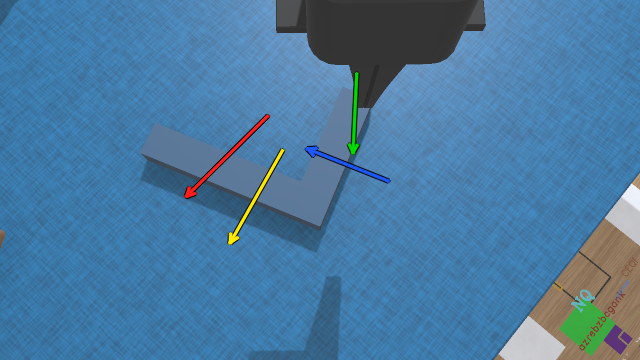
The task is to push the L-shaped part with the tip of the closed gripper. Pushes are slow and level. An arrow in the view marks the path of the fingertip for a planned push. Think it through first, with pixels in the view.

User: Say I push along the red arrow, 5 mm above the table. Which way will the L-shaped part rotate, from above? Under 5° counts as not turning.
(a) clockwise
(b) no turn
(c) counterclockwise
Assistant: Center of mass: [273, 164]
Path: [267, 116] to [186, 196]
Looking along the push, its line passes 34 mm right of the center of mass.
Pushing on the right turns it counterclockwise.
Answer: c
